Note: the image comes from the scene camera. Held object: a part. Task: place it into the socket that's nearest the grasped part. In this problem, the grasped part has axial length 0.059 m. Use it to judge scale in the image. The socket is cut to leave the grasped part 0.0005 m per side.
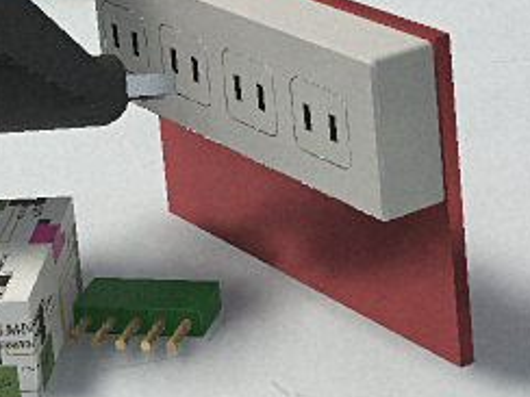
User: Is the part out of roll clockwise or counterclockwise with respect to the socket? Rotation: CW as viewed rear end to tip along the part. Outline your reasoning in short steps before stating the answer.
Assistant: Across its tip, its midline runs from (167, 76) to (170, 96)
Matched to the socket, that would run from (169, 76) to (168, 96)
So it's rolled about 25° counterclockwise
=> Counterclockwise
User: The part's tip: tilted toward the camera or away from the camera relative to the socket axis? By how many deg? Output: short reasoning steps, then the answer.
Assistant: If it were straight, the part would be seen about 63° from end-on
It's seen about 72° from end-on
Its rear end leans 72 - 63 = 9° away from the camera, so its tip points toward the camera
=> Toward, 9°
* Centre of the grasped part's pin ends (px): (168, 86)
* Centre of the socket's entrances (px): (184, 65)
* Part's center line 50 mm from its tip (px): (12, 96)
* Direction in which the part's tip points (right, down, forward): [0.94, -0.02, 0.35]
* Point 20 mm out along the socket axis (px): (129, 81)
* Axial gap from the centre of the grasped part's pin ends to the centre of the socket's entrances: 5.3 mm
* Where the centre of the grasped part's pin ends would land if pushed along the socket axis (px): (183, 82)
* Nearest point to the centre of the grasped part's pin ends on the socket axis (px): (170, 69)
